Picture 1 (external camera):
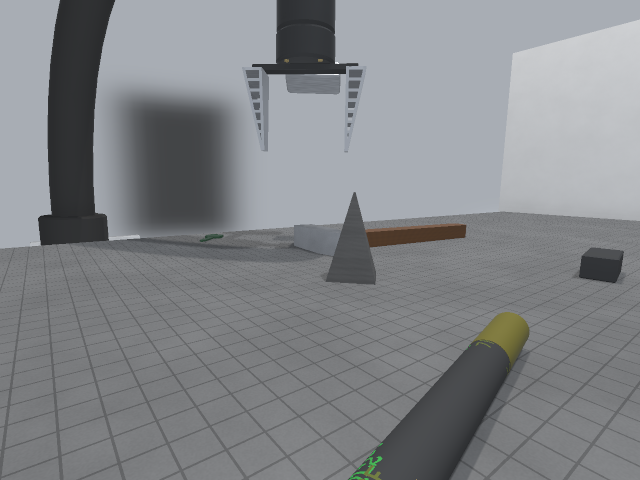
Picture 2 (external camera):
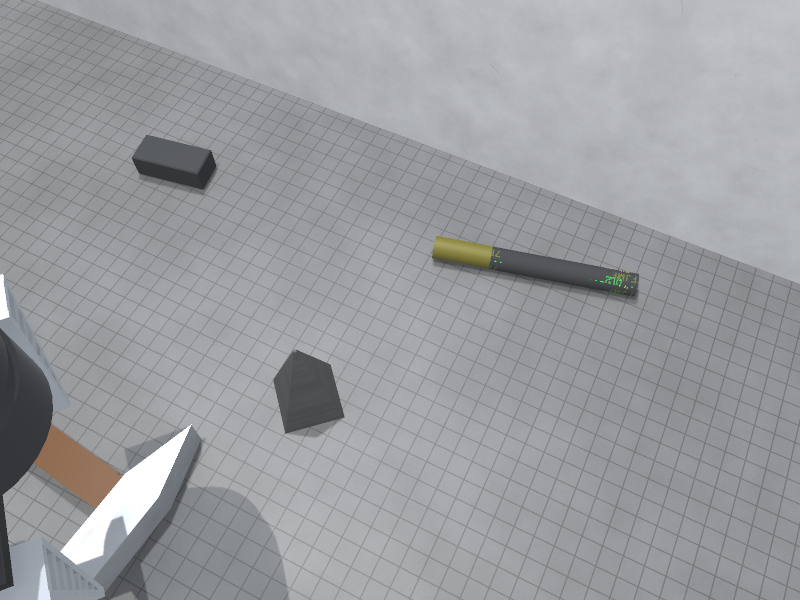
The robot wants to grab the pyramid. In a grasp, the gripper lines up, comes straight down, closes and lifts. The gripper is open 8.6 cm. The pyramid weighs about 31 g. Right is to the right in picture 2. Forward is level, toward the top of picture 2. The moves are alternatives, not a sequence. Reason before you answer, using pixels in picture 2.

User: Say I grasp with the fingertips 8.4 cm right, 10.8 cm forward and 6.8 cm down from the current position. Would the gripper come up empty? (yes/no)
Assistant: Open fingertips: [273, 289] and [316, 409]
Their height above the table: 4.1 cm
Way in: clear.
The fingers overlap it by 2.7 cm from their tips.
Width at the pads: 1.5 cm
Once gripped, the pads press on it about 15° from head-on.
Weight: about 31 g
Center of mass: [305, 387], 0.0 cm horizontally from the middle of where it's gripped
The pads can hold that.
Answer: no

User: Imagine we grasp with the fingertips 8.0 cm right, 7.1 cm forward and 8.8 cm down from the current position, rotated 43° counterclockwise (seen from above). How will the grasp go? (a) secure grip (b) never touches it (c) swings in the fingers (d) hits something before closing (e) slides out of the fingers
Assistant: Open fingertips: [224, 389] and [351, 446]
Their height above the table: 2.2 cm
Way in: clear.
The fingers overlap it by 1.1 cm from their tips.
They meet a corner or a slope.
That's too steep for friction to hold.
Answer: e

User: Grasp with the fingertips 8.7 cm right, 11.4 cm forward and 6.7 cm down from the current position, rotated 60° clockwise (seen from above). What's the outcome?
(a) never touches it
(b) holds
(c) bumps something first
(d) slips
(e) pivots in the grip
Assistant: Open fingertips: [249, 388] and [346, 289]
Their height above the table: 4.2 cm
Way in: clear.
The fingers overlap it by 1.2 cm from their tips.
They meet a corner or a slope.
That's too steep for friction to hold.
Answer: d

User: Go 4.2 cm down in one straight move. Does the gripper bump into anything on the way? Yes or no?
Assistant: Path of the gripper's tip: [65, 498] to [100, 521]
Height above the table: 10.9 cm to 6.7 cm
Nothing is in the way.
Answer: No

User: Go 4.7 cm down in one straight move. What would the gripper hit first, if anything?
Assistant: Path of the gripper's tip: [65, 498] to [103, 523]
Height above the table: 10.9 cm to 6.2 cm
Nothing is in the way.
Answer: Nothing

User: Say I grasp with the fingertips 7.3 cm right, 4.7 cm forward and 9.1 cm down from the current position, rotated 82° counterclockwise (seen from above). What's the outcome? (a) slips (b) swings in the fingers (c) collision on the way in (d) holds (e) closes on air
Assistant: Open fingertips: [198, 476] and [344, 442]
Their height above the table: 1.8 cm
Way in: clear.
Between the pads: nothing. They close 1.7 cm to the side of it.
Answer: e

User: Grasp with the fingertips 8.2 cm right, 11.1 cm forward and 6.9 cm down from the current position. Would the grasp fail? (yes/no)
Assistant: Open fingertips: [270, 286] and [313, 405]
Their height above the table: 4.0 cm
Way in: clear.
The fingers overlap it by 2.8 cm from their tips.
Width at the pads: 1.5 cm
Once gripped, the pads press on it about 15° from head-on.
Weight: about 31 g
Center of mass: [305, 387], 0.0 cm horizontally from the middle of where it's gripped
The pads can hold that.
Answer: no

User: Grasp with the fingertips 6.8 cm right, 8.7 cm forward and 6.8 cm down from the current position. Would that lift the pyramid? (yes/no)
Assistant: Open fingertips: [243, 319] and [284, 445]
Their height above the table: 4.2 cm
Way in: clear.
Between the pads: nothing. They close 0.5 cm to the side of it.
Answer: no
